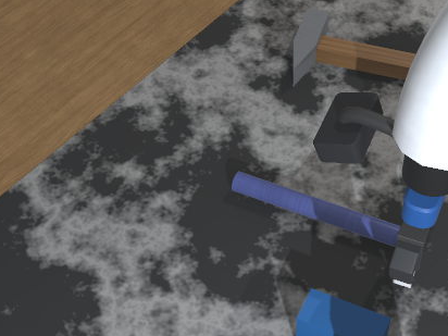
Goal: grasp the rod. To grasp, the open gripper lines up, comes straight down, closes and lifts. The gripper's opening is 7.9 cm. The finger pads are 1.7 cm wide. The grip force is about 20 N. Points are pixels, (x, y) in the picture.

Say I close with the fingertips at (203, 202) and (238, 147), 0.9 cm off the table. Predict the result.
The fingers miss it, and close on air.
